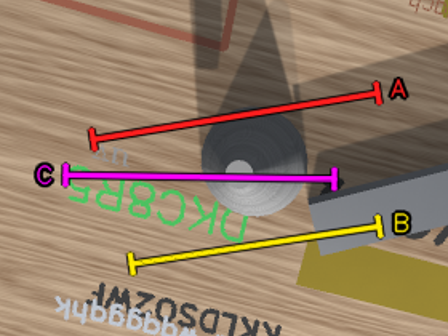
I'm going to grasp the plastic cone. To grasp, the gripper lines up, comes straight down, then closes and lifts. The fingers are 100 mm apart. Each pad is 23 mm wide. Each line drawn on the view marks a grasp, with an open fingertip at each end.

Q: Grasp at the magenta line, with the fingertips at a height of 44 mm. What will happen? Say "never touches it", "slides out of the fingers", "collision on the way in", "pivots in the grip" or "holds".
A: holds
